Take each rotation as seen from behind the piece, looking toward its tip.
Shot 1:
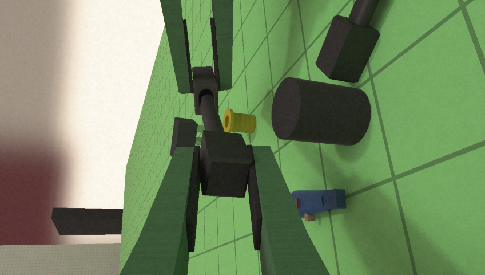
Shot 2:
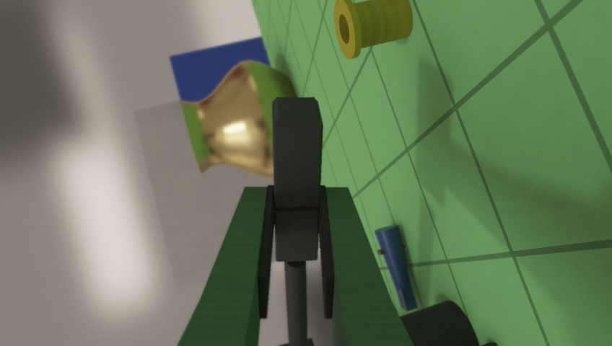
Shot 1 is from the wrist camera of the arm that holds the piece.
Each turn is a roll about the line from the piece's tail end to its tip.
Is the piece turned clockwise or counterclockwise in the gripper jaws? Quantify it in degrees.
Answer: 10.1° clockwise
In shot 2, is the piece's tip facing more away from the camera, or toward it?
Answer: toward
